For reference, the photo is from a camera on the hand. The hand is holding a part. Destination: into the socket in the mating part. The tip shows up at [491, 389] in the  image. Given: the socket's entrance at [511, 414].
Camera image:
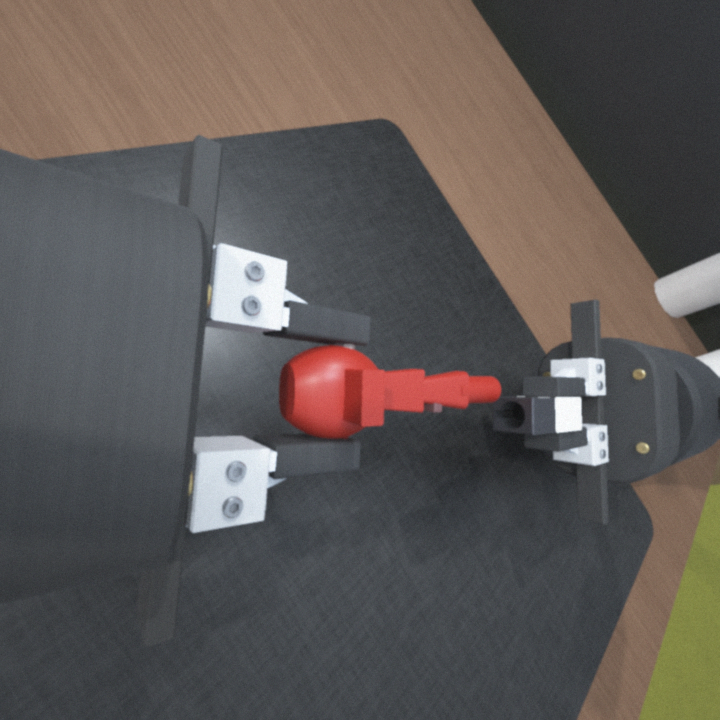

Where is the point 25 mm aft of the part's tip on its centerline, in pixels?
[440, 390]
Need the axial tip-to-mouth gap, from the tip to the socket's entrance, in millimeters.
6.0
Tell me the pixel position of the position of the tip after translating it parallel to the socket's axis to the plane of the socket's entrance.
[499, 389]
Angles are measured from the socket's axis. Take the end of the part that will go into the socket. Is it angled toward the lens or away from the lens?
Toward the lens
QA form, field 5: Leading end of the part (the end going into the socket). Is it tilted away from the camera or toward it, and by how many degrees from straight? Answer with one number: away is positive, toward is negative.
-9°
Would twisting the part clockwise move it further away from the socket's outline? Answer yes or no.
Yes
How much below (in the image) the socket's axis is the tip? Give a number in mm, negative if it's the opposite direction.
-9.6
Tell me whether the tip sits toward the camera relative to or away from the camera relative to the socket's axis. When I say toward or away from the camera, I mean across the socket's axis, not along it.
Away
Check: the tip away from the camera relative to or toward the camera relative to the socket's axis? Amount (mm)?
4.4 mm away
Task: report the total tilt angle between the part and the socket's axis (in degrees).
9
